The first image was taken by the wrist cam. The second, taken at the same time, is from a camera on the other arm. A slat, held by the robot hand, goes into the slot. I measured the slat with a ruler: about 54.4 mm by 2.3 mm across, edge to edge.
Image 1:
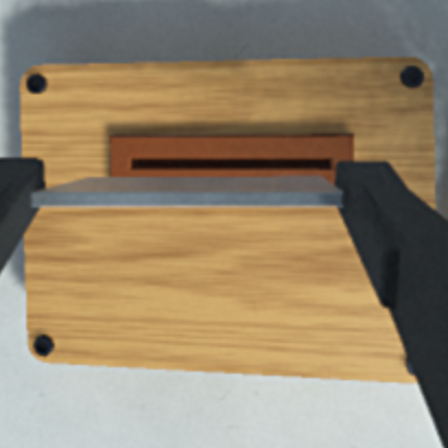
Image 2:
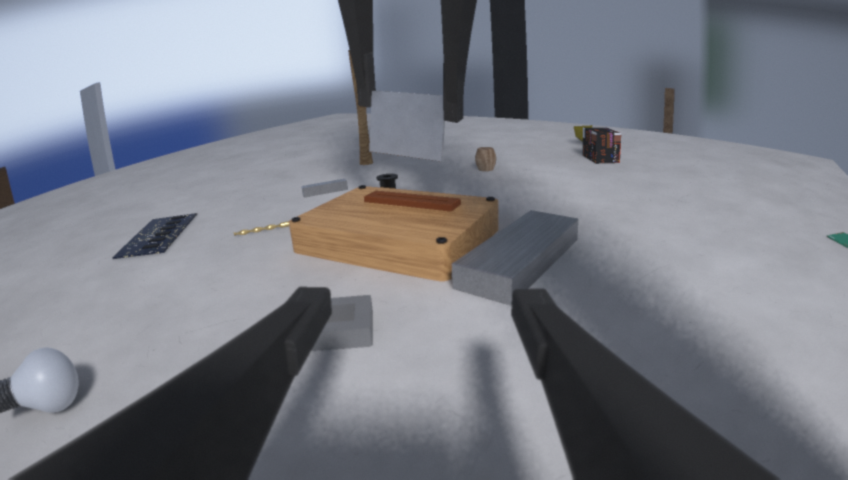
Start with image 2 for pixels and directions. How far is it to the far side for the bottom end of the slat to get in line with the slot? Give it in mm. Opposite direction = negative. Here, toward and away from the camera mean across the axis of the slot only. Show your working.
Leading end at (404, 156), slot at (410, 197)
Gap along the axis ≈ 28.3 mm
Pushed straight in, it lands at (407, 196)
Its miss has a component of 0.5 px to the far side
Scale that way ≈ 0.43 px/mm
Offset = 0.5 / 0.43 = 1.2 mm
So: -1.2

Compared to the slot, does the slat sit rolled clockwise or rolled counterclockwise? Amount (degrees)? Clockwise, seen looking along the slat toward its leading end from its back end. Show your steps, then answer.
Across its leading end, its midline runs from (370, 151) to (441, 161)
Matched to the slot, that would run from (370, 151) to (441, 161)
So it's rolled about 0°
So: 0 degrees

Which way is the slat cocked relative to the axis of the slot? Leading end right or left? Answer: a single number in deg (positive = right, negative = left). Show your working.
Leading end at (404, 156)
30 mm back along its center line: (406, 110)
If it were straight, that would be at (401, 111)
The difference has a component of 5.7 px right
At about 1.55 px/mm, that's 5.7 / 1.55 = 3.7 mm
Its back end leans asin(3.7 / 30) = 7° that way, so its leading end points left
So: -7

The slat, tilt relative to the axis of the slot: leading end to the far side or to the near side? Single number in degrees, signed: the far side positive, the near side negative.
-2

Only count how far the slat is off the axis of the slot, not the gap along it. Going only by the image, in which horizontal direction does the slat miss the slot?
Leftward

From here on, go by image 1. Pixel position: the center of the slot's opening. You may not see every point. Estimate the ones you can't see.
(228, 163)

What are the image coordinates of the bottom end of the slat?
(203, 181)

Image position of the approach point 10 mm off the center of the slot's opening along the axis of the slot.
(223, 169)

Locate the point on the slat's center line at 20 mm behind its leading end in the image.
(195, 188)

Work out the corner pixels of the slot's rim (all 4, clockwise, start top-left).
(130, 158), (330, 158), (331, 169), (131, 168)

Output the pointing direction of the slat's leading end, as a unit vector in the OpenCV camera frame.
[0.09, 0.08, 0.99]

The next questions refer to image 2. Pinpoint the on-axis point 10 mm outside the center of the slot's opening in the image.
(409, 182)

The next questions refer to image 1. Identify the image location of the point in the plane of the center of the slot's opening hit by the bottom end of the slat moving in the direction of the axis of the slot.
(219, 164)

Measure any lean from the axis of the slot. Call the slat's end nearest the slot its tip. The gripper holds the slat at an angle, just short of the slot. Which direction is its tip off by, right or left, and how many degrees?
Left, 5 degrees

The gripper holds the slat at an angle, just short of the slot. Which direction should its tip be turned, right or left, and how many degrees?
Right, 5 degrees

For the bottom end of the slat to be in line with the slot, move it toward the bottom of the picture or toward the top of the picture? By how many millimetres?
0.2 mm up

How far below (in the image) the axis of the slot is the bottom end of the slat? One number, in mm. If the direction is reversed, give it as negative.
0.2
